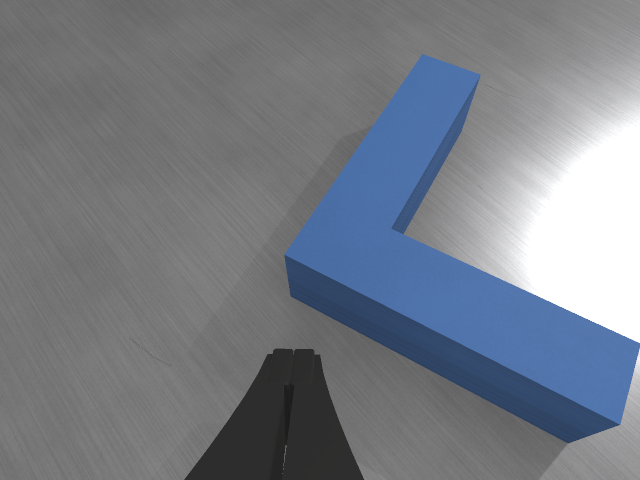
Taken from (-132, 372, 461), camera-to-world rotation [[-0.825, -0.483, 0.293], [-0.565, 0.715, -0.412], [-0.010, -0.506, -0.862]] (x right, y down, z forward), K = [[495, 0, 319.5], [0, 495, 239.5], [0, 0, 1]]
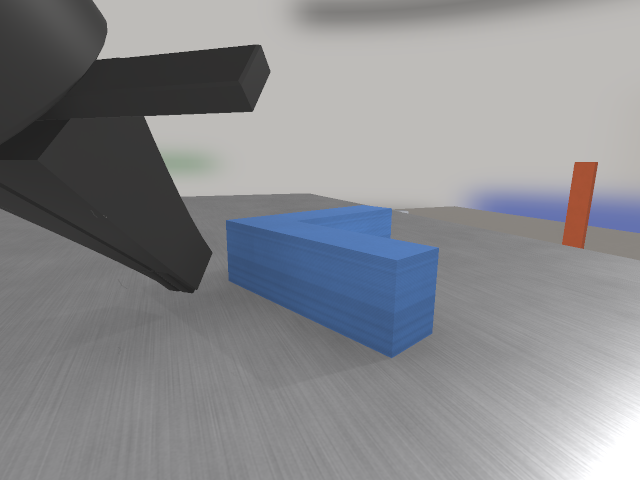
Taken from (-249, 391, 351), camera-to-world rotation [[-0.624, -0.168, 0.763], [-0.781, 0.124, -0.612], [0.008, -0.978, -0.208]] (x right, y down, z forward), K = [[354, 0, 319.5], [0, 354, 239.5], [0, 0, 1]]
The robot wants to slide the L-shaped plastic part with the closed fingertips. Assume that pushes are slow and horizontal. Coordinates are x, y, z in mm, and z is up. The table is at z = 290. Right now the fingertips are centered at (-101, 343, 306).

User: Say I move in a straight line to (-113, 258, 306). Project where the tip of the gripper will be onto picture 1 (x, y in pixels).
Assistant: (453, 207)

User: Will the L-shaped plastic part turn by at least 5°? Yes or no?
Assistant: No

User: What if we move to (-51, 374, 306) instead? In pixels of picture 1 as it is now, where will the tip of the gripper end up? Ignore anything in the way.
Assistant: (109, 367)

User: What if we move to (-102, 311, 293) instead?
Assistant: (351, 315)

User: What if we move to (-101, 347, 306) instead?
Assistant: (288, 386)

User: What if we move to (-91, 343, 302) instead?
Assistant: (269, 362)
